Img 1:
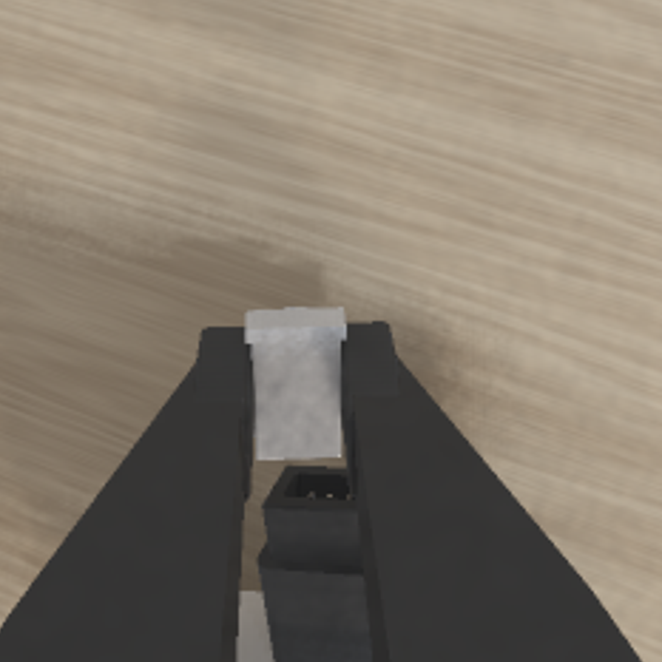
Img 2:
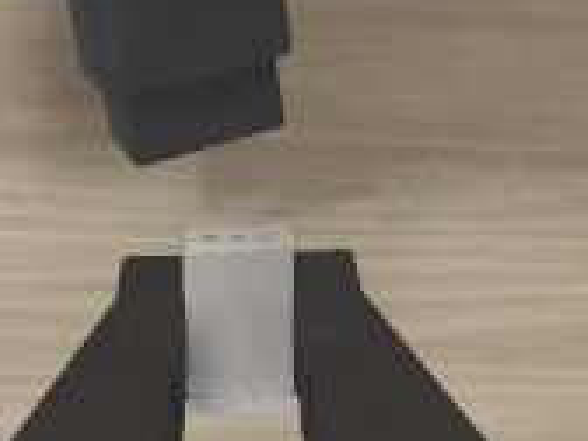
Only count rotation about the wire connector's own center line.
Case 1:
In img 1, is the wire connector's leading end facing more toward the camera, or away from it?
away

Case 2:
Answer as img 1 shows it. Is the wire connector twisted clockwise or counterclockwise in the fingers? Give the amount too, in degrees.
0°

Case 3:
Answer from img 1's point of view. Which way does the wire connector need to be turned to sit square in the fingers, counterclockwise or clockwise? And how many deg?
0°
